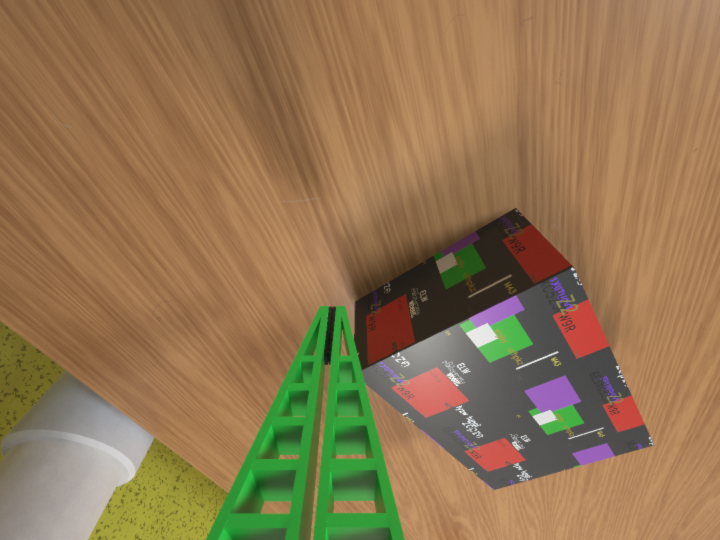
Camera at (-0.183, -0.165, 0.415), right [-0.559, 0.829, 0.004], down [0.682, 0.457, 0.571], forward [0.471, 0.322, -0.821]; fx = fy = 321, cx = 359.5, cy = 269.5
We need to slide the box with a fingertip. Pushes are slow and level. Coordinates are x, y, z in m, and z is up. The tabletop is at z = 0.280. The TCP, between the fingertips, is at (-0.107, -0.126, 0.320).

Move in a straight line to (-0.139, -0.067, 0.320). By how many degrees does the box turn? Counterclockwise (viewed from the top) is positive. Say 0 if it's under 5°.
-15
